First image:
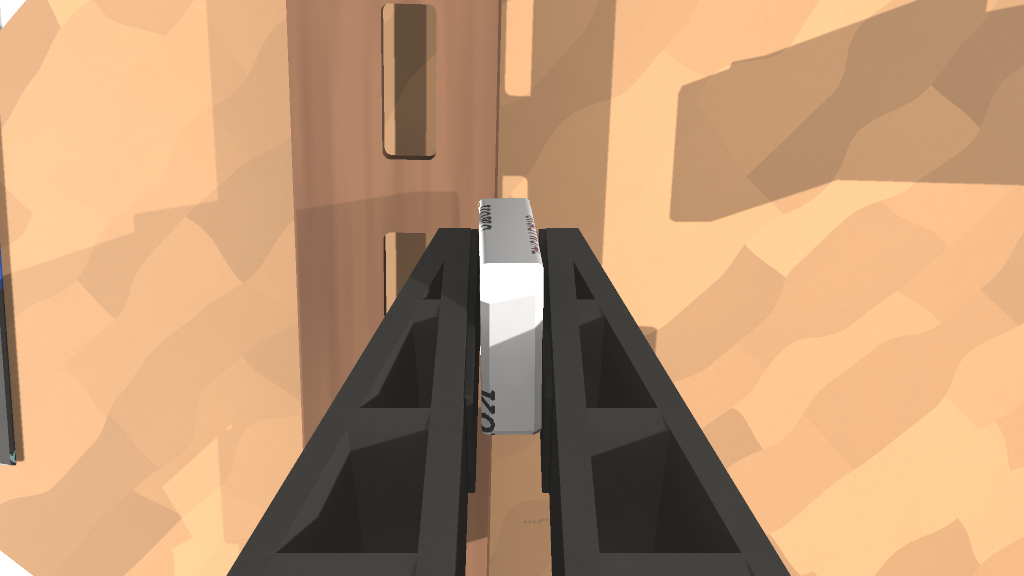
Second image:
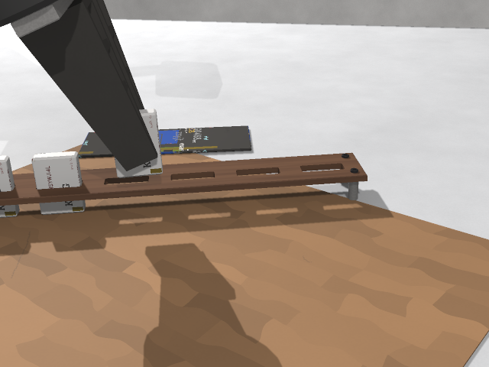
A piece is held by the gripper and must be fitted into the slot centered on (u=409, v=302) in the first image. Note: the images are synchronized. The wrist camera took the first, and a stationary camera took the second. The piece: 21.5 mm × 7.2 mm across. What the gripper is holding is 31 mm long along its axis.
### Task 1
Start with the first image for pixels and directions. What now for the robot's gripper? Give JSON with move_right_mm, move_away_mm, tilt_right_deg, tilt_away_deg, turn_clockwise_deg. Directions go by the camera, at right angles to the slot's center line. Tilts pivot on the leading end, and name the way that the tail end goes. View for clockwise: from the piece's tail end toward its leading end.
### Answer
{"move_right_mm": -13.2, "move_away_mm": 10.1, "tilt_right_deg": -2, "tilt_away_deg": -1, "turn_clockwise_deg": 1}
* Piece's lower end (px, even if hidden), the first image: (504, 269)
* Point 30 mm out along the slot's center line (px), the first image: (390, 379)
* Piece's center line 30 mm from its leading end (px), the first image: (511, 350)
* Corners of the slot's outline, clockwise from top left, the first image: (383, 232), (435, 233), (435, 370), (384, 369)
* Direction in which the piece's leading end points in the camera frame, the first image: [-0.03, -0.33, 0.94]
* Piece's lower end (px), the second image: (140, 173)
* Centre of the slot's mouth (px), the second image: (126, 180)
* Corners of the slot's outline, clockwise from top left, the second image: (105, 178), (149, 175), (148, 182), (103, 184)
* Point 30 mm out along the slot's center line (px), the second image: (120, 124)
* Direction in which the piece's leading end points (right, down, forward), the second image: [0.05, 0.89, 0.45]
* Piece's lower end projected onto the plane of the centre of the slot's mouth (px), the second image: (142, 191)
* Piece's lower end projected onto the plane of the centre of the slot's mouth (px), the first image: (504, 251)
